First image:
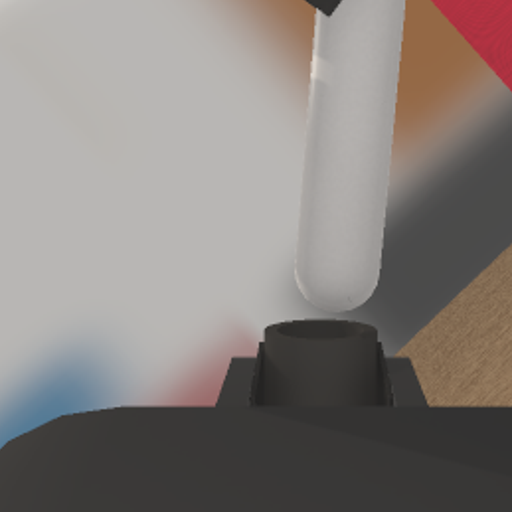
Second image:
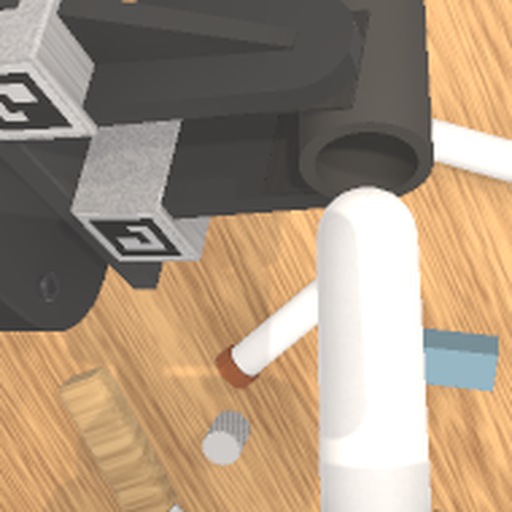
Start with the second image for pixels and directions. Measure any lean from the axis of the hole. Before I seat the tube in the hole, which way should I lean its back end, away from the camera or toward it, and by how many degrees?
Toward the camera, by 5 degrees.

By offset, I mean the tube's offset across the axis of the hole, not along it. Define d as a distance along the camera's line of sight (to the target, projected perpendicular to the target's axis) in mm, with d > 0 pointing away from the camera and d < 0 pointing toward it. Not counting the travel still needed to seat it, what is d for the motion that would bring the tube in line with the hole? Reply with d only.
-2.3
